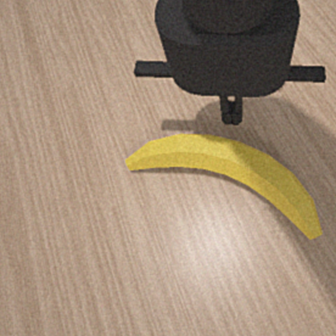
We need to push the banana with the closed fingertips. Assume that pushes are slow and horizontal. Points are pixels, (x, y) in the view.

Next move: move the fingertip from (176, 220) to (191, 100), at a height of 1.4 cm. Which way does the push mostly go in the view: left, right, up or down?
up

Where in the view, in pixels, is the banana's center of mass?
(229, 167)

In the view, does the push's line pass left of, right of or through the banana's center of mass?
Left of it

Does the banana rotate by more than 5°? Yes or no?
Yes
